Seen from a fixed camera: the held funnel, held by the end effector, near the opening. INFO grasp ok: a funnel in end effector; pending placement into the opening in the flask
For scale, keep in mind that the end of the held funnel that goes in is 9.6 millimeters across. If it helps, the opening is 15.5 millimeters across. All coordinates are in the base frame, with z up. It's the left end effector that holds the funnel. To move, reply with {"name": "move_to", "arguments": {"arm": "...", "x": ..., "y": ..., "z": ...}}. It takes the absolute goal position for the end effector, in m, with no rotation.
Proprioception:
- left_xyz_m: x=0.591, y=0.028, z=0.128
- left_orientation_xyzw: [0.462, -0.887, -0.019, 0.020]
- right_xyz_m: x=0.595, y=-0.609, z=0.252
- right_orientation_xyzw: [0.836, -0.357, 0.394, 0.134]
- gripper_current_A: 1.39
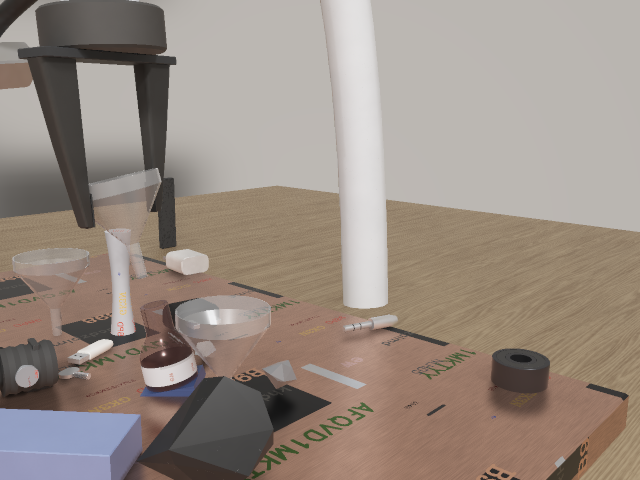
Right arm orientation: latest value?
[0.836, -0.357, 0.394, 0.134]

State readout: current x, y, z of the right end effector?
x=0.595, y=-0.609, z=0.252

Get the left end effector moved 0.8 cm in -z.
{"name": "move_to", "arguments": {"arm": "left", "x": 0.591, "y": 0.028, "z": 0.120}}
